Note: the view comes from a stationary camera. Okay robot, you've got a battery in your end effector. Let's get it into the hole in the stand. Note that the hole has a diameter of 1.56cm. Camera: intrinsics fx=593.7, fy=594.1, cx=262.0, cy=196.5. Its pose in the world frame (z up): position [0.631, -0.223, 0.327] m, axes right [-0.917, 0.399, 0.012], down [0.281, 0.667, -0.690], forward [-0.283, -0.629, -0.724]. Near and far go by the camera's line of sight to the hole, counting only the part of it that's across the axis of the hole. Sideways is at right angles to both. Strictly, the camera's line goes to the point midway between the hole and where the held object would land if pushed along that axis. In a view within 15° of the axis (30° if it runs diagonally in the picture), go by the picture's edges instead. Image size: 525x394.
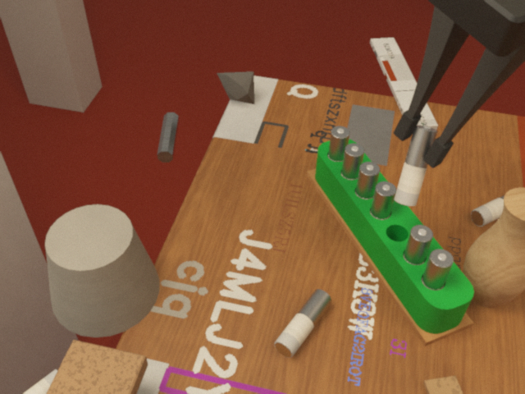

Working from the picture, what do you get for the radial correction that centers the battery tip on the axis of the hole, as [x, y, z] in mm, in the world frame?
[-2.5, -2.2, 0.0]
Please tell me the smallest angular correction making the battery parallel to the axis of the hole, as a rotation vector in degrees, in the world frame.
[-21, 21, 0]
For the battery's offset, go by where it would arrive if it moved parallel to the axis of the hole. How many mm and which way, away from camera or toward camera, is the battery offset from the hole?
3.3 mm toward the camera.
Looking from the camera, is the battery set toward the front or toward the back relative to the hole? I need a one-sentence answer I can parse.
It is set toward the front.
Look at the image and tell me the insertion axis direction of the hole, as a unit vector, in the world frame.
[0.00, 0.00, -1.00]
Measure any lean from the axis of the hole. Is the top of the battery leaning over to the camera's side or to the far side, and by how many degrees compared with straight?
To the far side, 29 degrees.
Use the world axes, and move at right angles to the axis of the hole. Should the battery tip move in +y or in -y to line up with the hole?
-y
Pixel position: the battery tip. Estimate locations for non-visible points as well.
(404, 202)
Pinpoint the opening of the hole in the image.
(397, 233)
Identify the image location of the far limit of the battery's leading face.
(405, 199)
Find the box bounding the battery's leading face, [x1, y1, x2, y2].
[394, 198, 415, 206]
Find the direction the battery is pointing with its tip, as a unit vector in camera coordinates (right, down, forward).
[-0.19, 0.93, 0.31]
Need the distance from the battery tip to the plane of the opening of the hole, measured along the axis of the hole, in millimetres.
34.4 mm
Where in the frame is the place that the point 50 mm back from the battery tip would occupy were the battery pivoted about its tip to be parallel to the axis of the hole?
(420, 144)
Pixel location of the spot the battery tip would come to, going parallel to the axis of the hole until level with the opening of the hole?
(395, 236)
